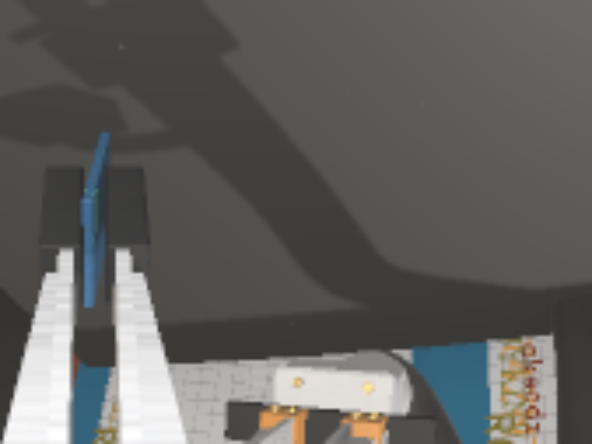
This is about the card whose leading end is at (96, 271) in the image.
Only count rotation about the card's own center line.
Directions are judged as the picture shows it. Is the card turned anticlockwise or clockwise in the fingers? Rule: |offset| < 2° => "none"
clockwise
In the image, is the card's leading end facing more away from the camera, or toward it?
away
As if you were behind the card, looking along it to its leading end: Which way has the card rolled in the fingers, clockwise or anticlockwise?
clockwise
